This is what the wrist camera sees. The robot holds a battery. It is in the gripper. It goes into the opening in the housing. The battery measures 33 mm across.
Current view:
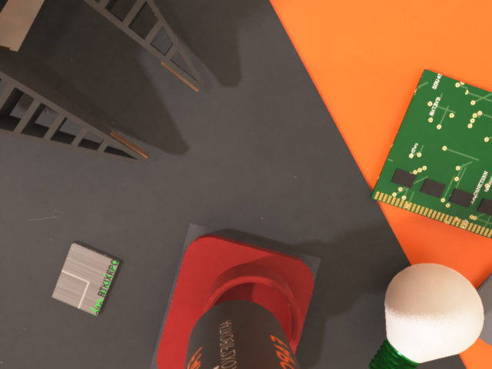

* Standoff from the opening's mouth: 23 mm
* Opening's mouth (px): [251, 326]
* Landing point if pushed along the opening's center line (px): [237, 321]

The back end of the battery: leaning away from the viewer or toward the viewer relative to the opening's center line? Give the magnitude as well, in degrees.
0.5° away
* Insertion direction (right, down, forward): [-0.03, -0.02, 1.00]

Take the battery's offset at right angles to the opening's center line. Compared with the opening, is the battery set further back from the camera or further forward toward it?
Further forward

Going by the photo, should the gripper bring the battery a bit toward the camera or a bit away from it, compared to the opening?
A bit away from the camera, 2 mm.
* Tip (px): [237, 348]
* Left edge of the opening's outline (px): [208, 328]

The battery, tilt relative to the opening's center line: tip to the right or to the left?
Left
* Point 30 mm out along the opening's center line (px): [255, 364]
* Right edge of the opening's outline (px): [294, 323]
